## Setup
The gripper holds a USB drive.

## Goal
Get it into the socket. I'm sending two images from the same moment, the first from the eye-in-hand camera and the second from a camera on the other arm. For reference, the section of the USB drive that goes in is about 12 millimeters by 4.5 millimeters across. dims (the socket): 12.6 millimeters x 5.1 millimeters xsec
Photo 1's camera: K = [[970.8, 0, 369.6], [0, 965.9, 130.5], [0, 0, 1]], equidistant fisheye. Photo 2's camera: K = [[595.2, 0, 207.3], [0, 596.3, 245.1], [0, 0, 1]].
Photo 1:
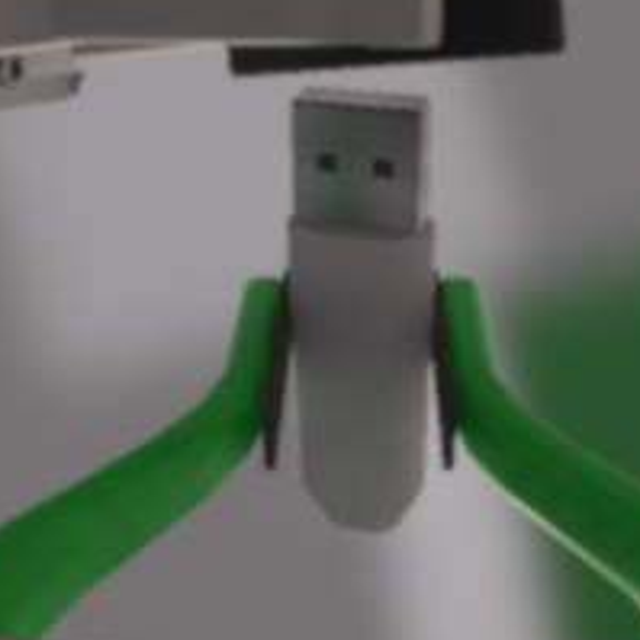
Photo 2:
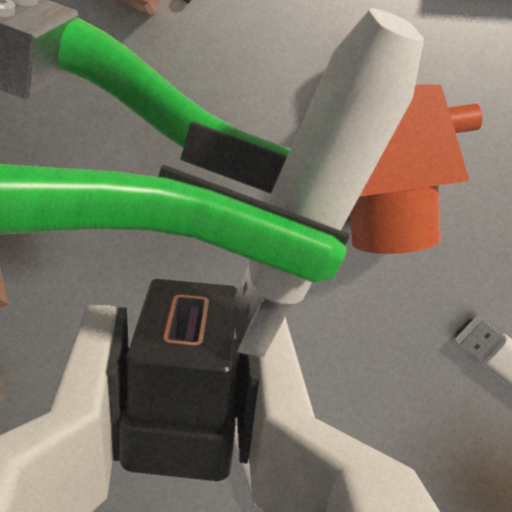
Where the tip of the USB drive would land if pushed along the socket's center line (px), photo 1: [358, 61]

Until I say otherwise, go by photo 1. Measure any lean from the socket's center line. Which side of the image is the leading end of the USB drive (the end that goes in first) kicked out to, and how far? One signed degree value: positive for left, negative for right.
-5°

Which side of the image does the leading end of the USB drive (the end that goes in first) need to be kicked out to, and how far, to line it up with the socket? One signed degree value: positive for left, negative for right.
5°
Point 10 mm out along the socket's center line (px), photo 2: [189, 269]
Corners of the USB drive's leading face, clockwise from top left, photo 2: [232, 299], [258, 304], [264, 358], [236, 353]

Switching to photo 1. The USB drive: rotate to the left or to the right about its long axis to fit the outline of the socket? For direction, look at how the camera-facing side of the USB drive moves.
Right

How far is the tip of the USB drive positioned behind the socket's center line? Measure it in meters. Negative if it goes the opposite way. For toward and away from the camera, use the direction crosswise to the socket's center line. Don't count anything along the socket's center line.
0.0109

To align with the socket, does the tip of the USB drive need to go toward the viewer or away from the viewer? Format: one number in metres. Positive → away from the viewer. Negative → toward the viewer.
-0.0109
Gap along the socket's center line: 0.0032 m
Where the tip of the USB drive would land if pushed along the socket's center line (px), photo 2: [246, 343]
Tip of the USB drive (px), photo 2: [247, 327]
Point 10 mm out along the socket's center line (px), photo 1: [414, 188]
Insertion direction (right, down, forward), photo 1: [-0.08, -0.99, -0.10]
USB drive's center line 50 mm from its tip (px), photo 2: [395, 24]
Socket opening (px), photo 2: [187, 318]
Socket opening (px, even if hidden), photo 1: [405, 61]
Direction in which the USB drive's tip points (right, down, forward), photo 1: [0.00, -0.93, -0.36]

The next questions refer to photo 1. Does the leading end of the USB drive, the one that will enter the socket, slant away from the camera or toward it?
toward

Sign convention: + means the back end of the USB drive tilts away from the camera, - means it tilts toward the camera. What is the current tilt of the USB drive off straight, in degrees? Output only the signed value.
+16
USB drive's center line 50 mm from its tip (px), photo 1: [361, 513]

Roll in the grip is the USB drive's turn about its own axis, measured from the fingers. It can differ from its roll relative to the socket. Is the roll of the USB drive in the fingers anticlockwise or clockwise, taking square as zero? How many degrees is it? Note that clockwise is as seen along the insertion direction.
Anticlockwise, 14 degrees

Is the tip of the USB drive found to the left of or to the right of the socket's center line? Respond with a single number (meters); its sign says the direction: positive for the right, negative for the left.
-0.0039

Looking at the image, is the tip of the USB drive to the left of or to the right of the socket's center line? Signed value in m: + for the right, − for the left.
-0.0039
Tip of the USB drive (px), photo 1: [361, 97]
